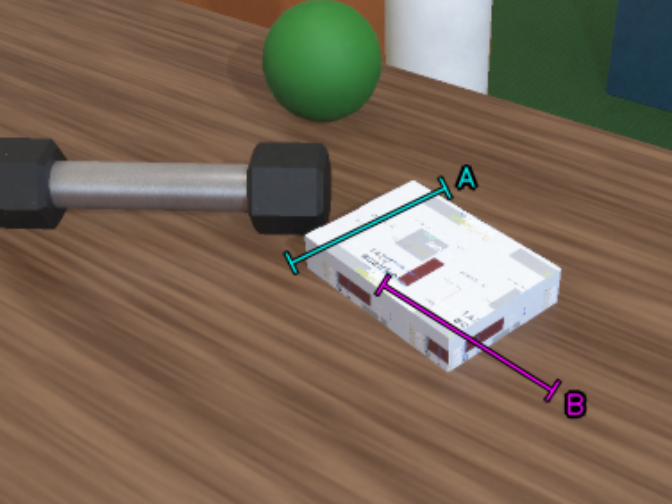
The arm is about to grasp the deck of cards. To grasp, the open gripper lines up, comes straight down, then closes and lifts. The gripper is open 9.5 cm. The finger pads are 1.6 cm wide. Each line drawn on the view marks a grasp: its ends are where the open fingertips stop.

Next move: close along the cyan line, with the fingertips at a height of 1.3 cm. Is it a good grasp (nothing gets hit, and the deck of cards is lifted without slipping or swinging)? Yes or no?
Yes
